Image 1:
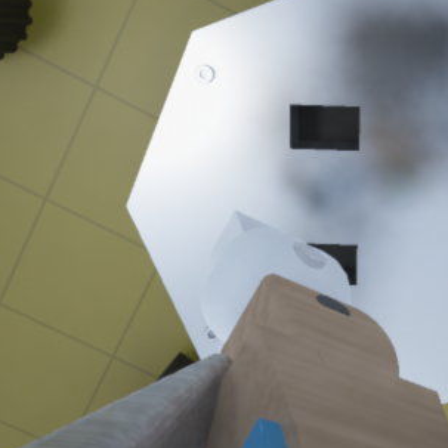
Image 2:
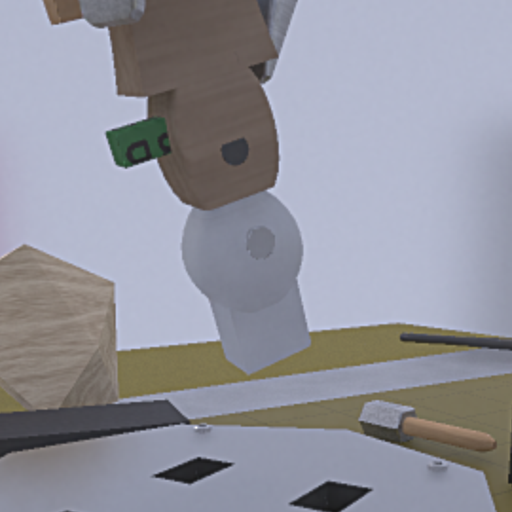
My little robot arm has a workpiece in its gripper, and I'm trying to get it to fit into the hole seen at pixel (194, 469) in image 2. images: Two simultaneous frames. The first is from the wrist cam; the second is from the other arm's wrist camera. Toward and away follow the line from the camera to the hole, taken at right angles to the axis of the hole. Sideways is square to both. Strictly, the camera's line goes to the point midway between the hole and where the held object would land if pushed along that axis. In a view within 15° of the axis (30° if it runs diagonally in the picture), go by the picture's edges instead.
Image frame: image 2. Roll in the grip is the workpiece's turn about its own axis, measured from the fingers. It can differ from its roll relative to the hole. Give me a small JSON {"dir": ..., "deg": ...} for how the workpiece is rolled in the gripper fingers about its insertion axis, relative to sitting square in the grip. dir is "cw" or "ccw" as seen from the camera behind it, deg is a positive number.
{"dir": "cw", "deg": 31}

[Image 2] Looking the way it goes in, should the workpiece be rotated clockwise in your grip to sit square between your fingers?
No

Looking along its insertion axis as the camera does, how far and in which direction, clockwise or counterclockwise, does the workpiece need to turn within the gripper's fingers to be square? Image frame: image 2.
It needs to turn 31° counterclockwise in the fingers.

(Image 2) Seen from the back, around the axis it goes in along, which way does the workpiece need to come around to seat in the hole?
Counterclockwise

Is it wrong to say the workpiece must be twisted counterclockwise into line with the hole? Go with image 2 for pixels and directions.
No

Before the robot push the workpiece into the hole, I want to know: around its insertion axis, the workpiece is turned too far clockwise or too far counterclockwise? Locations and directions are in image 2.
Too far clockwise

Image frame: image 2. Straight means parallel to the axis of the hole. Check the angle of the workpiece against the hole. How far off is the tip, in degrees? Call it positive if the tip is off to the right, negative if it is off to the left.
+13°

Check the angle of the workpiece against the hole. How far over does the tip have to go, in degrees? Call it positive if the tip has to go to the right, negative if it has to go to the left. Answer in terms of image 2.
-13°

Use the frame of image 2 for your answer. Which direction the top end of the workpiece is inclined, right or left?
It is inclined to the left.

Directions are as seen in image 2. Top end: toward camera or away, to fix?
away

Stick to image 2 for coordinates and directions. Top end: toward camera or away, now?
toward

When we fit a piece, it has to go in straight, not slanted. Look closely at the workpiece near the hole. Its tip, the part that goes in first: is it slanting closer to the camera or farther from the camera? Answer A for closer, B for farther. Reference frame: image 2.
B

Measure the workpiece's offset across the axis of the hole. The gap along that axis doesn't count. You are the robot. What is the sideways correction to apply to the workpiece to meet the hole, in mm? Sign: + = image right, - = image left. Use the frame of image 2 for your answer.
-15 mm

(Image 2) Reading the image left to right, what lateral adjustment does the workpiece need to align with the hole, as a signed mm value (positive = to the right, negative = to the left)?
-15 mm
